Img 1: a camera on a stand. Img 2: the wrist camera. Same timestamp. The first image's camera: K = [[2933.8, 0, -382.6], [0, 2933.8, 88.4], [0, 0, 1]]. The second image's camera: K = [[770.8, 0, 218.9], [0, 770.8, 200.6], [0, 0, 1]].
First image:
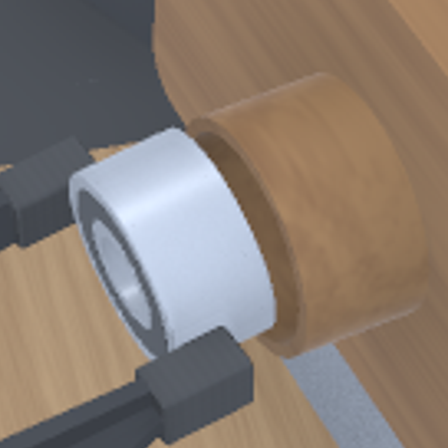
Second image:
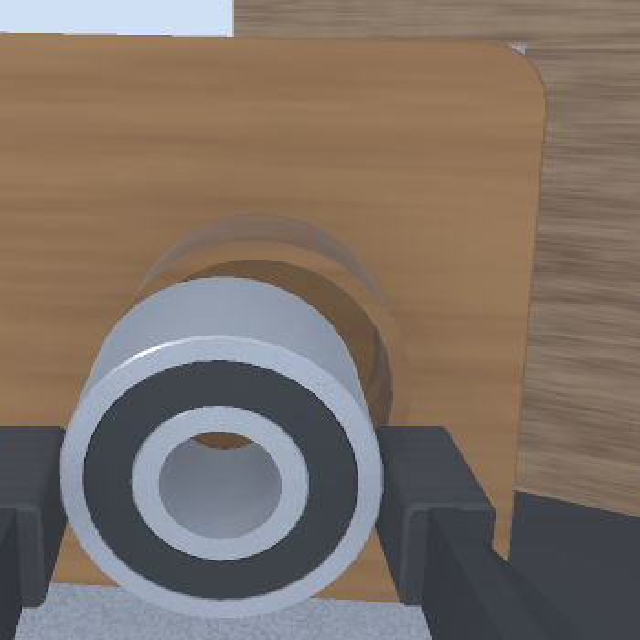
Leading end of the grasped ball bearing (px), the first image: (218, 228)
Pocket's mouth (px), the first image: (242, 237)
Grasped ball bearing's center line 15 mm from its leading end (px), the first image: (138, 266)
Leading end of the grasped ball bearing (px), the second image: (224, 404)
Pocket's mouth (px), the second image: (256, 391)
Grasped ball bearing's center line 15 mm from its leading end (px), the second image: (220, 469)
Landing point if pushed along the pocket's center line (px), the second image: (225, 397)
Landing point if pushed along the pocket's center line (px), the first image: (230, 223)

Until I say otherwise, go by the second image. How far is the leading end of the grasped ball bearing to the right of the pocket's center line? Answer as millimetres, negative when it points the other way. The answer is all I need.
-4.2

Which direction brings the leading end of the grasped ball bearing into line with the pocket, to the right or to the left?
Right

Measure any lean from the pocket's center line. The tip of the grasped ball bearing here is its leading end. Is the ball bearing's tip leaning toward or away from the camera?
It's leaning toward the camera.

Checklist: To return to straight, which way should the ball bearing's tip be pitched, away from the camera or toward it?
The tip should be pitched 6.0° away from the camera.

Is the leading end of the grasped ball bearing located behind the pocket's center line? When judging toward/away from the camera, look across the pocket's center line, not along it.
Yes

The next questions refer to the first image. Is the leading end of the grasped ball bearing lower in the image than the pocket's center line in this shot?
No

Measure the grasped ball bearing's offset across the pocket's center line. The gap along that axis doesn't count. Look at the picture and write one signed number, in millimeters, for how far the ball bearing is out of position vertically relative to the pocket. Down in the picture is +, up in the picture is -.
-2.9 mm
